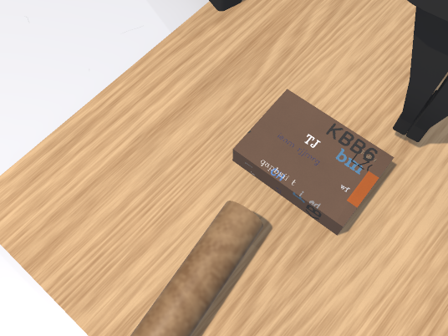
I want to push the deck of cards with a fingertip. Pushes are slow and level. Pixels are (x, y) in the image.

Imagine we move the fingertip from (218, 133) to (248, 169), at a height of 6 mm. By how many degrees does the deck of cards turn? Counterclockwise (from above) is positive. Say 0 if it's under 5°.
19
